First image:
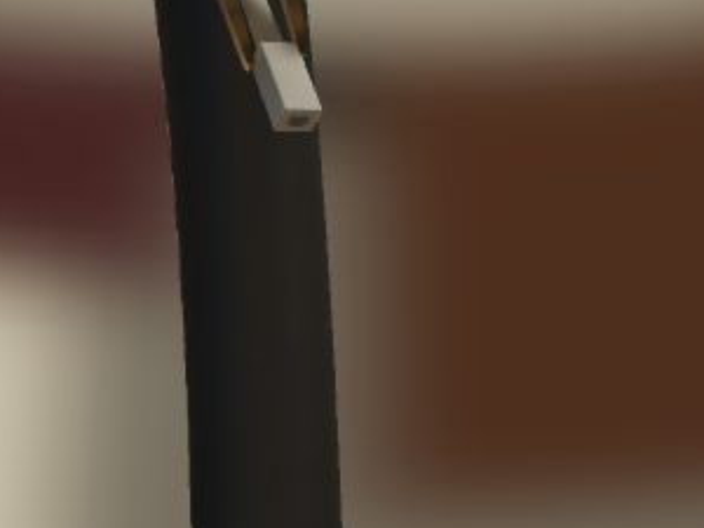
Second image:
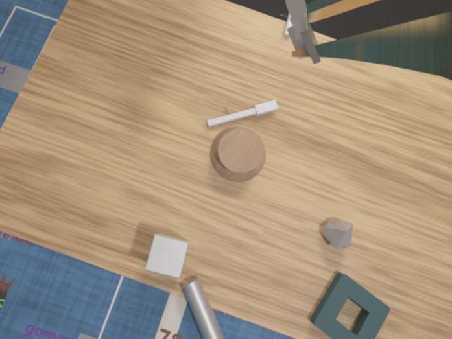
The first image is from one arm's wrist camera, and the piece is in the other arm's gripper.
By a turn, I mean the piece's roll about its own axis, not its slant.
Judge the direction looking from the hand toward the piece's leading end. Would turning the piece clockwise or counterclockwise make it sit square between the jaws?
clockwise

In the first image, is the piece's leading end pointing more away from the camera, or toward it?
toward

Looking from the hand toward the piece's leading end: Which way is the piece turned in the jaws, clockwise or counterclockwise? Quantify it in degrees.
counterclockwise, 22.9°

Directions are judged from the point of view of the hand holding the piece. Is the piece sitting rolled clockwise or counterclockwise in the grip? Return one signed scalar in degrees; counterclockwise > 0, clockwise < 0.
22.9
